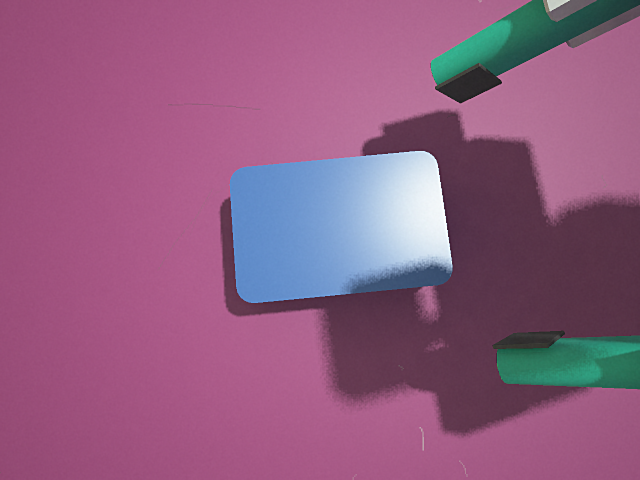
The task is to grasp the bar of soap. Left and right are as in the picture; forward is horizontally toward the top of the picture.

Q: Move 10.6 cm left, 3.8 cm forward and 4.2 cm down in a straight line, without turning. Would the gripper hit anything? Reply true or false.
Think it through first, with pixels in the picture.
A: Path of the gripper's tip: [474, 212] to [220, 155]
Height above the table: 4.6 cm to 0.3 cm
After 5.1 cm, a finger hits the bar of soap at [400, 288].
Answer: true
